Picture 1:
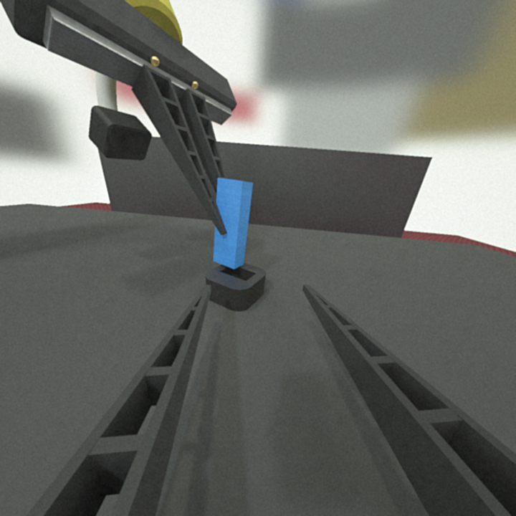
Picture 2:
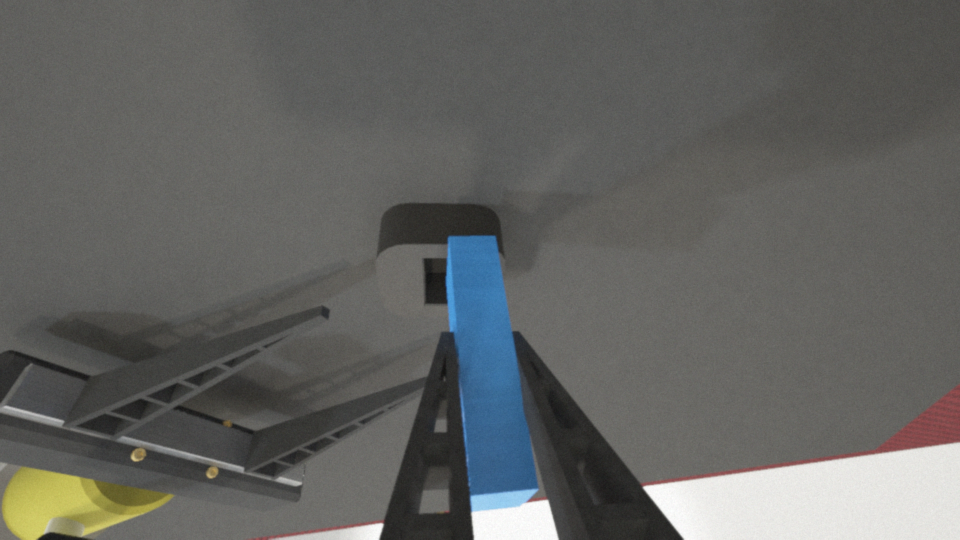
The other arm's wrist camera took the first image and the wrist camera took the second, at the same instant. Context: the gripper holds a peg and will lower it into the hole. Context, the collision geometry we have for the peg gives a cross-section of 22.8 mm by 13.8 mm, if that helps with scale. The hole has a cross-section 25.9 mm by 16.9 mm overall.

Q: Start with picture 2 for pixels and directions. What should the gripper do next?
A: Swing the peg's tail end 3° left and 2° towards the camera, pivoting on its tip. Move the peg 7 mm left and 14 mm away from the camera. Then push it straight in.
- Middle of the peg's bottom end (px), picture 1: (228, 262)
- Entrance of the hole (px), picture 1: (238, 271)
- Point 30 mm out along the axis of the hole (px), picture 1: (239, 237)
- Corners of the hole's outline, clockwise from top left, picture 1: (219, 271), (231, 264), (256, 272), (245, 280)
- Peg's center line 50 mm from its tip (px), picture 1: (233, 204)
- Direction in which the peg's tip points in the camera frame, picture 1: [-0.13, 0.92, 0.36]
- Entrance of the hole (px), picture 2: (449, 283)
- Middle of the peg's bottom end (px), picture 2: (469, 260)
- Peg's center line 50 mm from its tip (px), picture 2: (488, 420)
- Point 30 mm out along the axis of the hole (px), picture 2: (451, 363)
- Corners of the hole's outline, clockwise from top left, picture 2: (423, 258), (476, 259), (471, 304), (425, 305)
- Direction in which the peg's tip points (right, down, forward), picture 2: [-0.11, -0.80, 0.59]
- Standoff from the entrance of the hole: 2 mm
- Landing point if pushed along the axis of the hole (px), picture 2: (469, 255)
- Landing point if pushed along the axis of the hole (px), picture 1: (228, 264)
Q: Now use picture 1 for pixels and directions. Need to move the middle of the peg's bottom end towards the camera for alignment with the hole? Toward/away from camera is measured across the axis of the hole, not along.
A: Yes
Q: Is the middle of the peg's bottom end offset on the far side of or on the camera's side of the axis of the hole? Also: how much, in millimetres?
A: Far side, 13 mm
